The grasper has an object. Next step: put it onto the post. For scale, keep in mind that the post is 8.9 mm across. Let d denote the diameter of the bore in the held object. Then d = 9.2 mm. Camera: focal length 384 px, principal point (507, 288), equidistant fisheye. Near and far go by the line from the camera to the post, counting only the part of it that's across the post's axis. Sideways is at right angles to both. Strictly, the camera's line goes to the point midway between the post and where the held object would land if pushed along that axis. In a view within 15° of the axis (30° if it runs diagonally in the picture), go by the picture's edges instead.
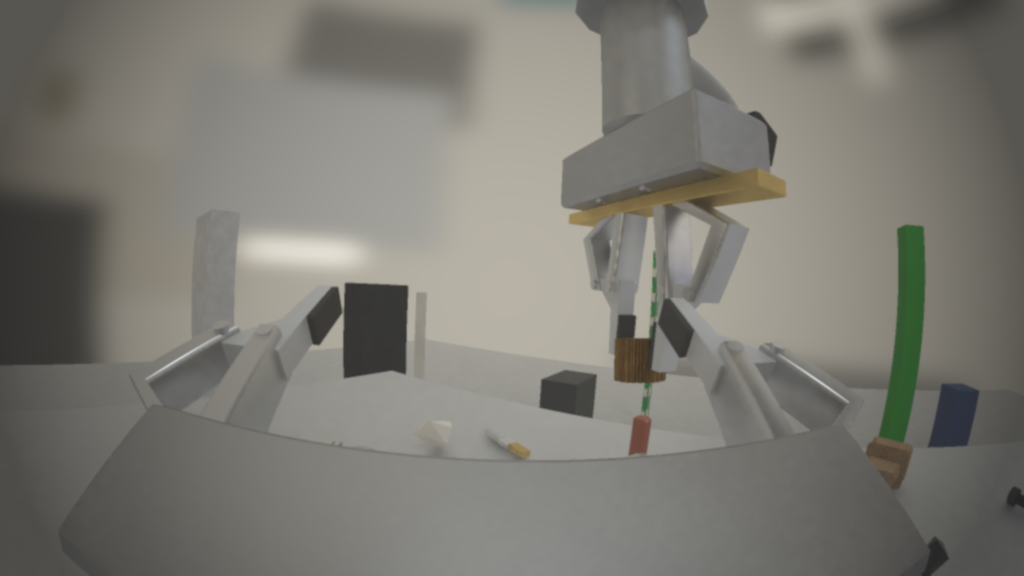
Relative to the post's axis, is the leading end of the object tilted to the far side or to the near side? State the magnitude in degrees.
6 degrees to the near side

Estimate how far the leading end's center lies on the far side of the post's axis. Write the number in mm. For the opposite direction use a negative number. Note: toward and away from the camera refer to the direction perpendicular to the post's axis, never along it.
-4.9

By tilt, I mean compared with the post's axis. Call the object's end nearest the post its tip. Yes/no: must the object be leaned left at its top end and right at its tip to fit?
no

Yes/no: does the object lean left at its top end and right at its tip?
yes
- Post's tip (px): (642, 417)
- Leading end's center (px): (639, 379)
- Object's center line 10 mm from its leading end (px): (640, 357)
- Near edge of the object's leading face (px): (639, 383)
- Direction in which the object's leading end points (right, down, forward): [-0.01, 0.99, -0.11]
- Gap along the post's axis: 19.0 mm
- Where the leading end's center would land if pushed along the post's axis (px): (635, 420)
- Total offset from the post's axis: 5.9 mm
